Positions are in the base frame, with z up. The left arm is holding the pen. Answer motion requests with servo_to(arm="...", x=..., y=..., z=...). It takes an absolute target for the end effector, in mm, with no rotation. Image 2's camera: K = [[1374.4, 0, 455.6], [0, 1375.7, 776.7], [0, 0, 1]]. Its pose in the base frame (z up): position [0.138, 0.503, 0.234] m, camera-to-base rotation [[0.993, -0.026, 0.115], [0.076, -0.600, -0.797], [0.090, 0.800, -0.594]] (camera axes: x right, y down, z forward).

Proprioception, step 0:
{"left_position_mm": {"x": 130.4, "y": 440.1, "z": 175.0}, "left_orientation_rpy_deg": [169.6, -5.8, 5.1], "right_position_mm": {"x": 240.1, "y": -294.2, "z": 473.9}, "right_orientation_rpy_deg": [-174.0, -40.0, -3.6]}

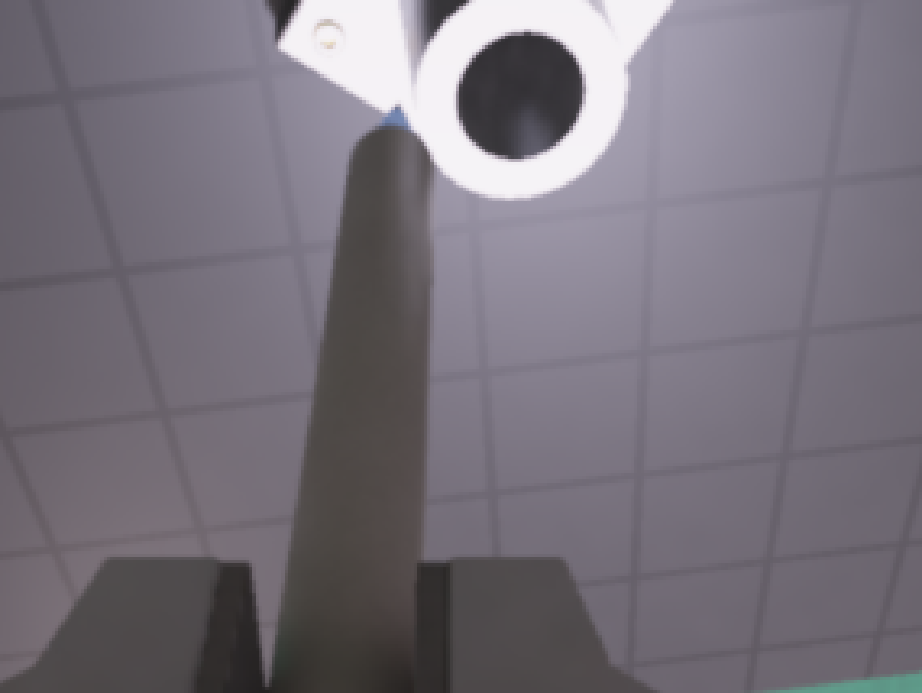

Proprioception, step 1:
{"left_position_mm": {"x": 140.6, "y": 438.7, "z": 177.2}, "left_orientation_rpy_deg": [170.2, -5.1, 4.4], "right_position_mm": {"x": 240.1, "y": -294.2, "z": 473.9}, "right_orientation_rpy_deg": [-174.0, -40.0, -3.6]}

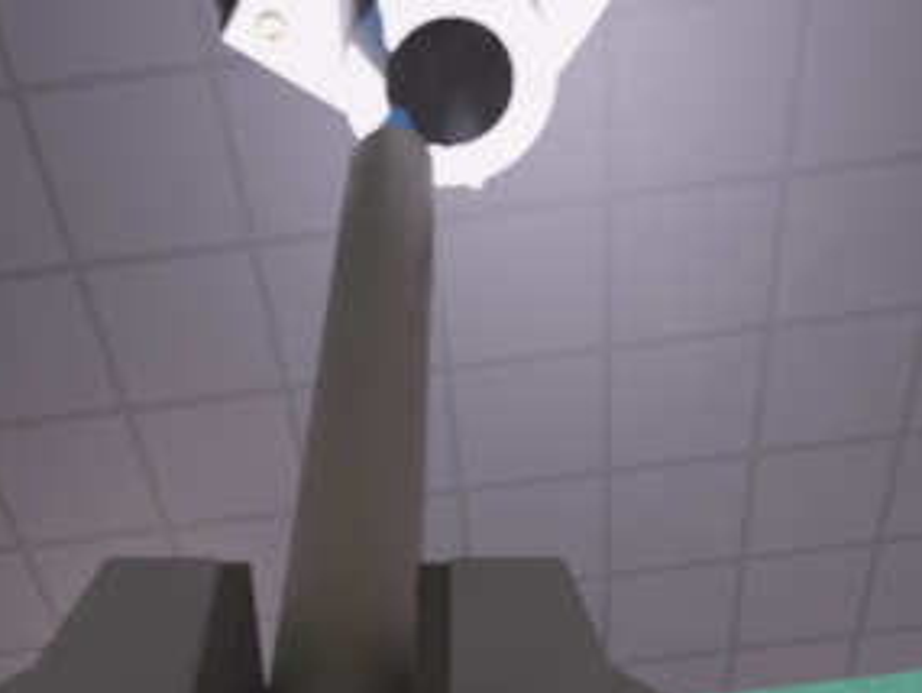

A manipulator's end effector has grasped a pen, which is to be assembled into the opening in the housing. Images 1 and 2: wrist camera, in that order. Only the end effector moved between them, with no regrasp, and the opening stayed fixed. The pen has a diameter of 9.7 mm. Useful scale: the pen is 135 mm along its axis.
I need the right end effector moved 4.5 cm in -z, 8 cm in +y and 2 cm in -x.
servo_to(arm="right", x=220.1, y=-214.2, z=428.9)
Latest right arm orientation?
[-174.0, -40.0, -3.6]
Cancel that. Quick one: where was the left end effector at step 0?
{"x": 130.4, "y": 440.1, "z": 175.0}
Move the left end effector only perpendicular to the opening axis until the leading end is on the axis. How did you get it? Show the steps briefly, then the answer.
Now at {"x": 140.6, "y": 438.7, "z": 177.2}
Move by {"x": 6.4, "y": 1.8, "z": 0.0}
x: 140.6 + 6.4 = 147.0
y: 438.7 + 1.8 = 440.5
z: 177.2 + 0.0 = 177.2
Answer: servo_to(arm="left", x=147.0, y=440.5, z=177.2)
